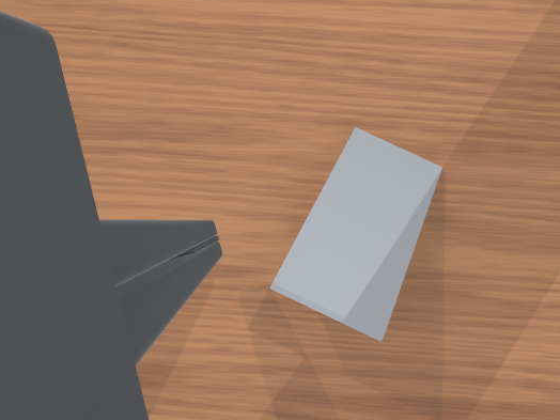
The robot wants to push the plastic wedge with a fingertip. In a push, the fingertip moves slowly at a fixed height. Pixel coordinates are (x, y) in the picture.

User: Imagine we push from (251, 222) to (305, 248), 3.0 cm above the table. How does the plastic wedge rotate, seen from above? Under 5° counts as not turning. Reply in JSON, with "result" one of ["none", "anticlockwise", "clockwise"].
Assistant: {"result": "anticlockwise"}
